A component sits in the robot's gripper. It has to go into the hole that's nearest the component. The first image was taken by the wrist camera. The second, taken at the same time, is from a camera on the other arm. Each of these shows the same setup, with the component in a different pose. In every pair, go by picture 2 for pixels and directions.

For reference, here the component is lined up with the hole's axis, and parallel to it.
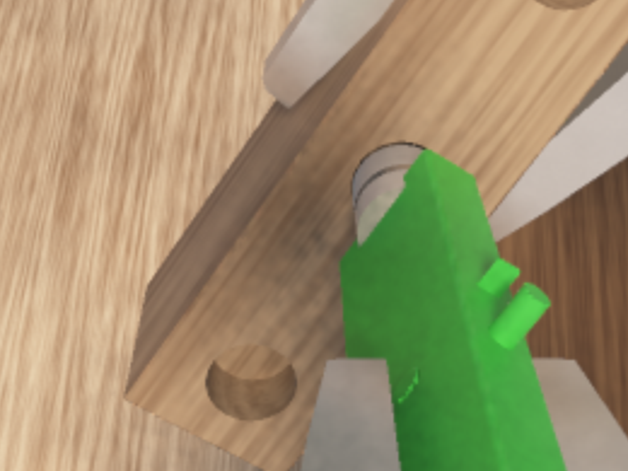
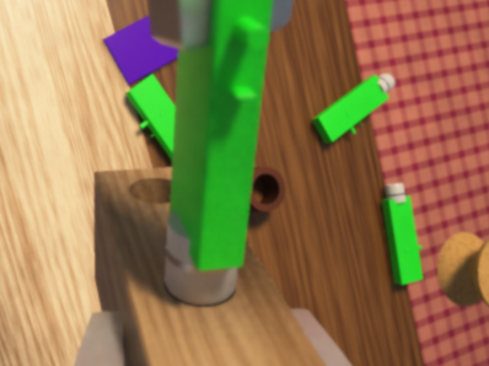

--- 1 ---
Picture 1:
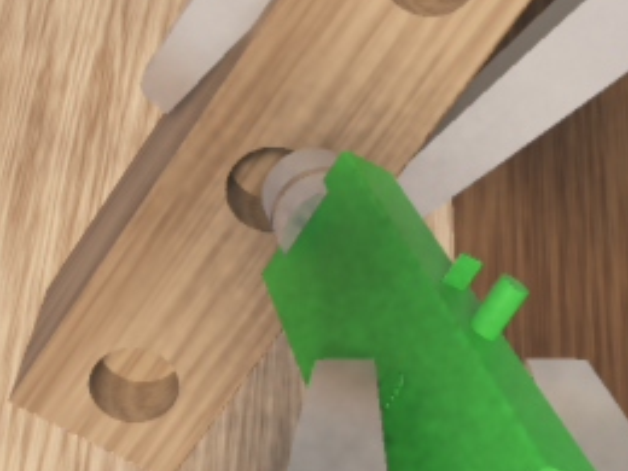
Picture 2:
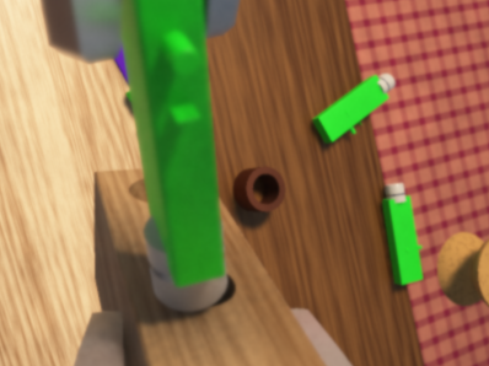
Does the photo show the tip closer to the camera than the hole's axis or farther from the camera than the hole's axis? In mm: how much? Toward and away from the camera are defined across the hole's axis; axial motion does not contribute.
4.8 mm closer
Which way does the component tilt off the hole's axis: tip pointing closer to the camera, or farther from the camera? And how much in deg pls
10° farther
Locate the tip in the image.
(190,284)

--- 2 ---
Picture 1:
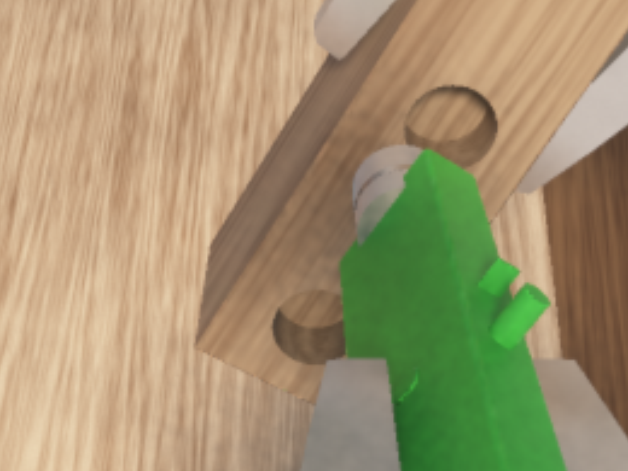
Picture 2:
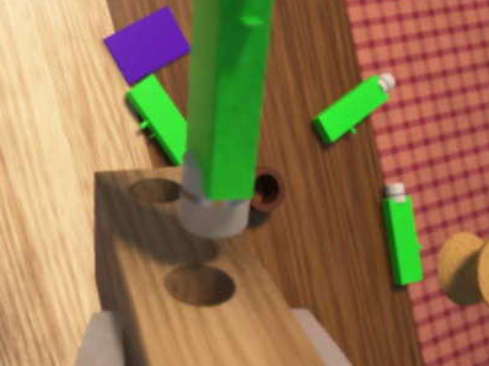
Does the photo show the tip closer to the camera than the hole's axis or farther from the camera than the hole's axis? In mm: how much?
9.2 mm farther
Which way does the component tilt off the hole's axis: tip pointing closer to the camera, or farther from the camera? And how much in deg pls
1° farther
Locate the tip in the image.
(212,220)
